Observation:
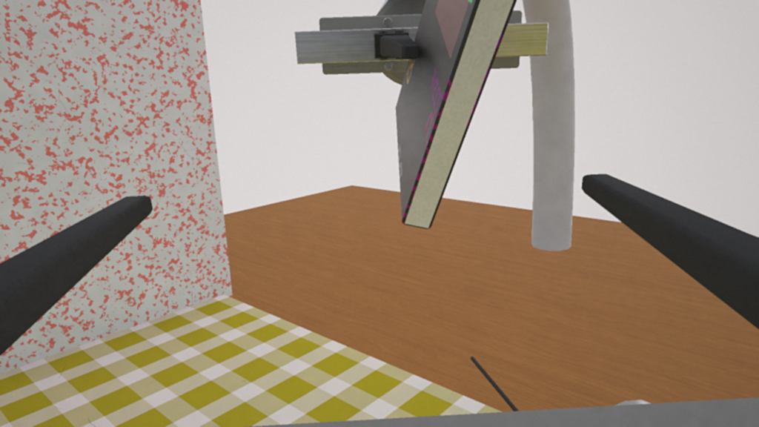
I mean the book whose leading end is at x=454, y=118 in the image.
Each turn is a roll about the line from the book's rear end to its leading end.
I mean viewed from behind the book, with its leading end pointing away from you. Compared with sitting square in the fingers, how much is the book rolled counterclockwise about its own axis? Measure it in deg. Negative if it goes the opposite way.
16
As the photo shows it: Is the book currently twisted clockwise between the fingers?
yes
